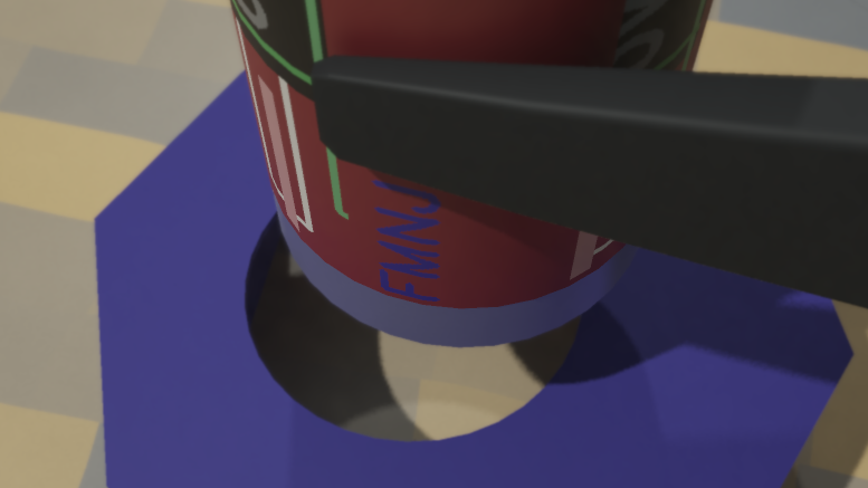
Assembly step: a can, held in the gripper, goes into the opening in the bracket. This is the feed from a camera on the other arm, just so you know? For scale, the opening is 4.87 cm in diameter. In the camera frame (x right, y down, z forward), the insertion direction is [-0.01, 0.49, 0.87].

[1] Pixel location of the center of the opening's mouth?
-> (414, 284)

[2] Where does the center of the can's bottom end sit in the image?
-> (462, 191)

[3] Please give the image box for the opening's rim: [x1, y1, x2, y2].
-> [245, 150, 582, 440]

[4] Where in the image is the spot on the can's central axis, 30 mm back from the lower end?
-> (468, 23)

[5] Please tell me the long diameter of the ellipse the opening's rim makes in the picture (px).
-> 337 px

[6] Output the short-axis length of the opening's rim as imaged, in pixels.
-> 288 px

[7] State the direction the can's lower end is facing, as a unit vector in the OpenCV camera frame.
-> [-0.01, 0.49, 0.87]

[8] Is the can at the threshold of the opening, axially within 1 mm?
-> no

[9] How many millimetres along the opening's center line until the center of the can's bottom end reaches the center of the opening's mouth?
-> 20.9 mm

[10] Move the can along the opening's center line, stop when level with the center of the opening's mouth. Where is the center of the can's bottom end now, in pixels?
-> (459, 276)

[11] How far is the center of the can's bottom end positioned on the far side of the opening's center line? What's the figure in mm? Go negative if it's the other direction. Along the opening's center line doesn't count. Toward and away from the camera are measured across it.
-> 1.4

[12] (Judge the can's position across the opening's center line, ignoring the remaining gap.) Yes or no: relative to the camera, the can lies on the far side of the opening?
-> Yes

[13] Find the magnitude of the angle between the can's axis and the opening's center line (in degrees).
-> 0.0 degrees
